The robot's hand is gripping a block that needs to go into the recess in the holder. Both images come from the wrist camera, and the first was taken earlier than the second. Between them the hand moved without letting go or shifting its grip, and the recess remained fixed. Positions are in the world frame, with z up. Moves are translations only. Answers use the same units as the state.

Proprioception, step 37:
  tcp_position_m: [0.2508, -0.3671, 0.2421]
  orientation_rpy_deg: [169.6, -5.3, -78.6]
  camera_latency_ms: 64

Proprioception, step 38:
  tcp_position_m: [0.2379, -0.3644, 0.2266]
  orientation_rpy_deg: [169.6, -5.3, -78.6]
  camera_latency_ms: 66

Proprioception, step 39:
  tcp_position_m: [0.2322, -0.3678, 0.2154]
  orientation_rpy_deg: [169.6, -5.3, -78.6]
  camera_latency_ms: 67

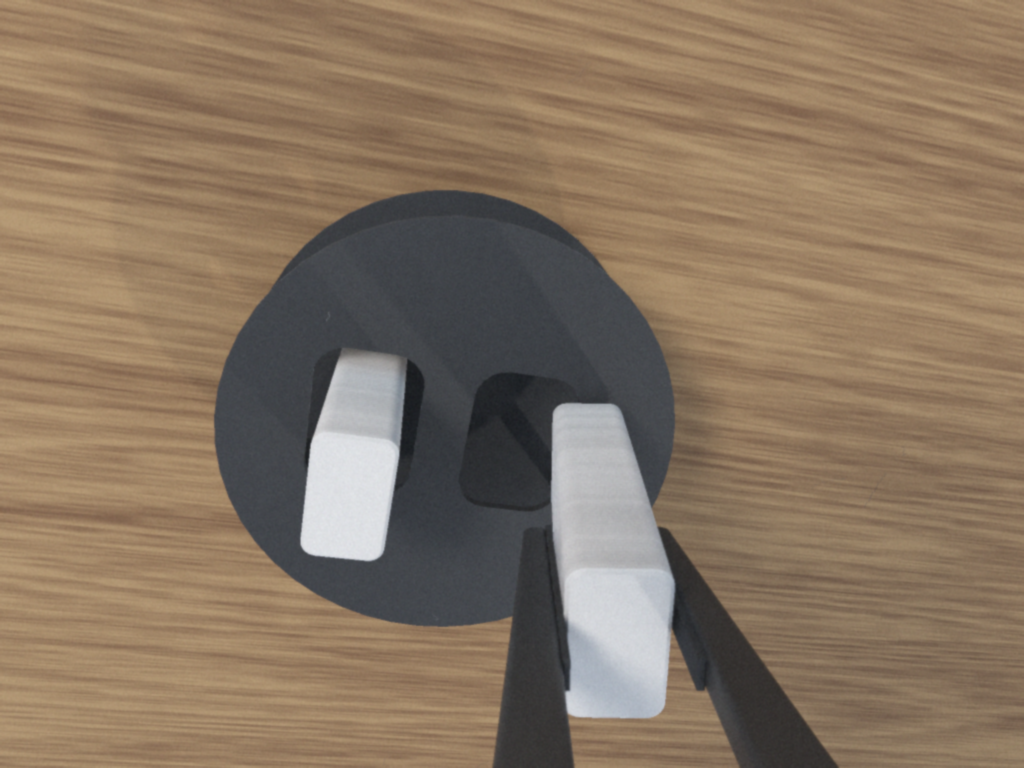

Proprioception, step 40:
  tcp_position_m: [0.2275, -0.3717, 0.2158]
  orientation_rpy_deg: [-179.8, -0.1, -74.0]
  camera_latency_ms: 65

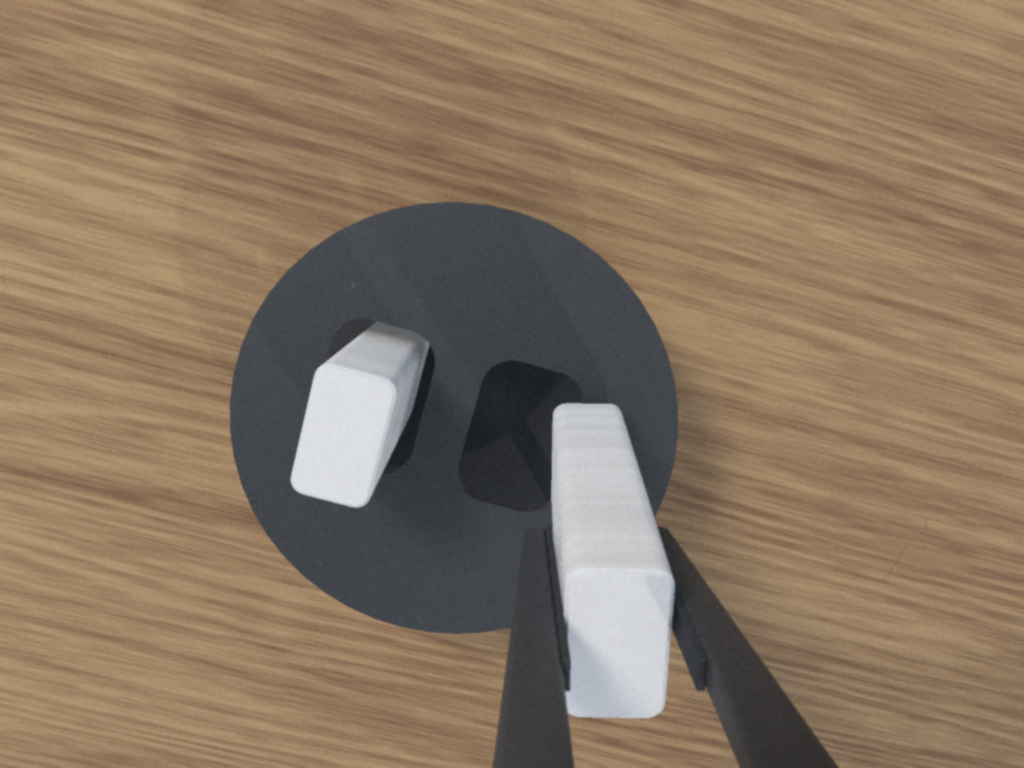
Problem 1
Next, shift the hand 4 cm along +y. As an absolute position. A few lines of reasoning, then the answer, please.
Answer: Now at [0.2275, -0.3717, 0.2158]
Move by [0.0000, 0.0400, 0.0000]
x: 0.2275 + 0.0000 = 0.2275
y: -0.3717 + 0.0400 = -0.3317
z: 0.2158 + 0.0000 = 0.2158
Answer: [0.2275, -0.3317, 0.2158]
